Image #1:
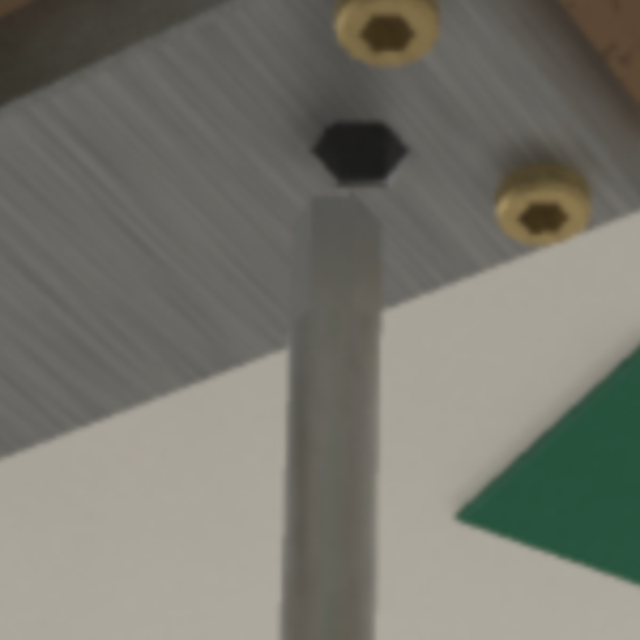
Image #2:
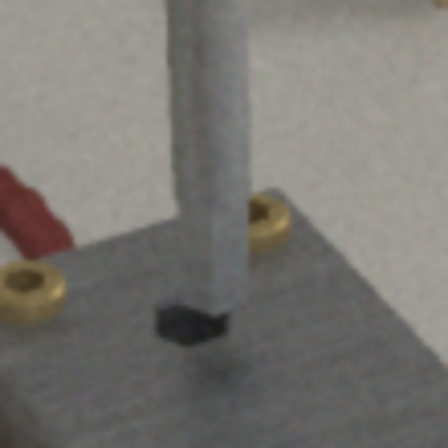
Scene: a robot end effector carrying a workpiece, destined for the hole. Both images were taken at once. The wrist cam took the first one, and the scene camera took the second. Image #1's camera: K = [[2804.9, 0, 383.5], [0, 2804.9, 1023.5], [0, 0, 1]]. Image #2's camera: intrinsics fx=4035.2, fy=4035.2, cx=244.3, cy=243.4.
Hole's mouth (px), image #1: (360, 155)
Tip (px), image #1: (337, 218)
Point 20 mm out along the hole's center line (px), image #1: (355, 395)
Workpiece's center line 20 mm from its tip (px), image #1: (332, 459)
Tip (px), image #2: (215, 296)
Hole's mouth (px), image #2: (190, 320)
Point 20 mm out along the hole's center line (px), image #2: (182, 111)
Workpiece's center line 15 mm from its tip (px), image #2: (210, 139)
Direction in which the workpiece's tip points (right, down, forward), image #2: [0.02, 0.82, 0.57]
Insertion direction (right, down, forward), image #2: [0.02, 0.82, 0.57]
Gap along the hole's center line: 3.5 mm
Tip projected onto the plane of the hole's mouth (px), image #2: (216, 331)
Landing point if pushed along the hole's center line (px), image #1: (338, 178)
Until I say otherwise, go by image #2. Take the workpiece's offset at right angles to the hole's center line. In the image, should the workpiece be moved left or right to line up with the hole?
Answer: Left
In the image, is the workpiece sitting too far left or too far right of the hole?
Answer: Right
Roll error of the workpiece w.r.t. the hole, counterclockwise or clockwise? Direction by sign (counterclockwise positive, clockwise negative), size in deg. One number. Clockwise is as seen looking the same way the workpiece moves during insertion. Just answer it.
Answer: 2
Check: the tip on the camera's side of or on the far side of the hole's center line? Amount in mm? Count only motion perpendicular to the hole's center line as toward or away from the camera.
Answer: 1.8 mm to the camera's side
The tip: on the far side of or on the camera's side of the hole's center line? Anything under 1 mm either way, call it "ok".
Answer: Camera's side
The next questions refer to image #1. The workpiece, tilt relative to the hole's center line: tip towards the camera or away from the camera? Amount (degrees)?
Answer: 0°
